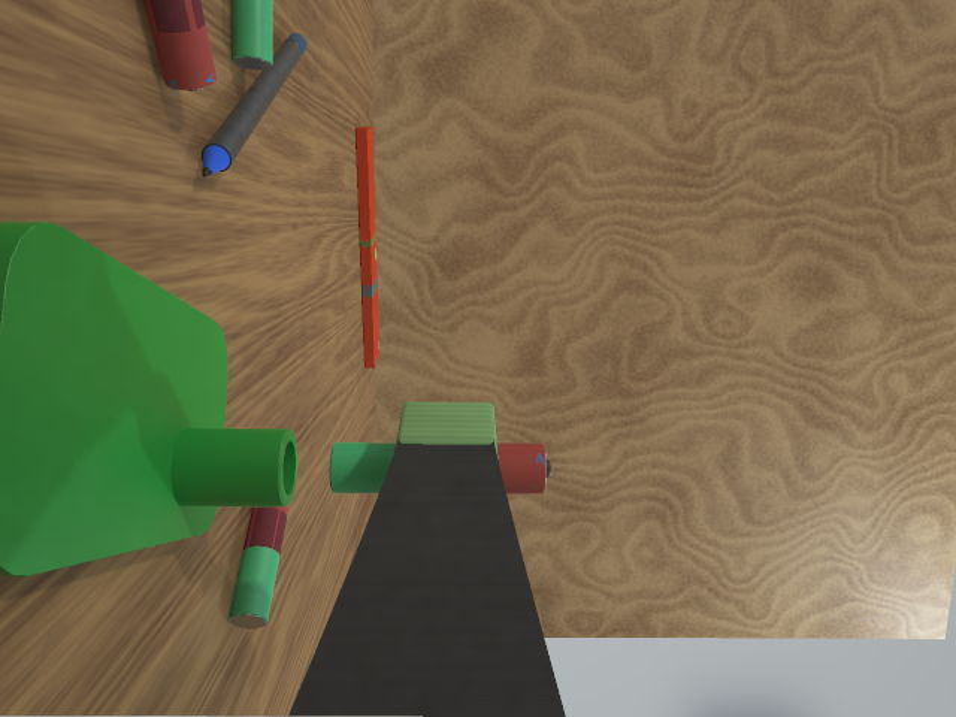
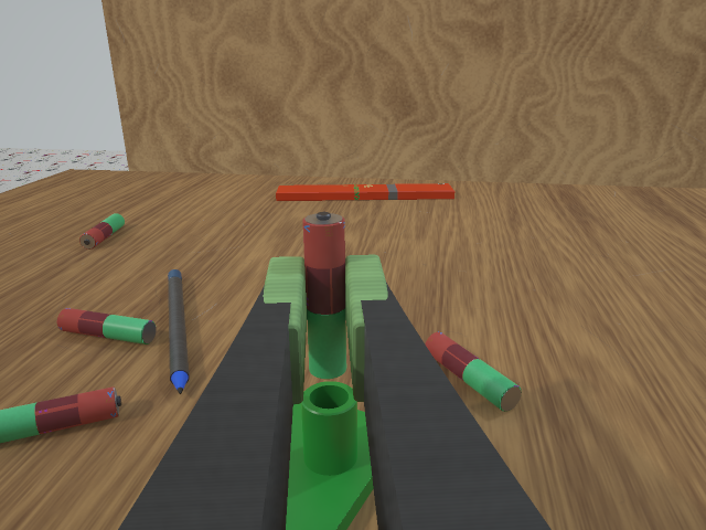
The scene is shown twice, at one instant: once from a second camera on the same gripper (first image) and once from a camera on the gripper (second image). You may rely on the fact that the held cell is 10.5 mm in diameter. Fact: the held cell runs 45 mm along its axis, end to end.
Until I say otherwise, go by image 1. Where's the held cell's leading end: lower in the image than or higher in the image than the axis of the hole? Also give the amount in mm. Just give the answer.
0 mm

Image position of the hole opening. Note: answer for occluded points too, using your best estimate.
(289, 467)

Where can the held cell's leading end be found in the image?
(333, 467)

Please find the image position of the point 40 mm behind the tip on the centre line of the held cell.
(524, 468)

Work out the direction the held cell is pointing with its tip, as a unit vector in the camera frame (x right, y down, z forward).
[-1.00, -0.01, -0.03]

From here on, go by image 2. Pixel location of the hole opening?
(329, 396)

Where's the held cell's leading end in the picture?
(327, 369)

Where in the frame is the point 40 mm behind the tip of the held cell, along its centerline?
(324, 233)

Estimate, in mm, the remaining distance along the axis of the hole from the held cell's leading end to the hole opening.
9 mm

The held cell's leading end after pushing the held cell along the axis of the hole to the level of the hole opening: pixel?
(328, 396)

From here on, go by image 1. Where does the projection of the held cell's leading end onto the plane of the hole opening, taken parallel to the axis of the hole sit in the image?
(289, 467)
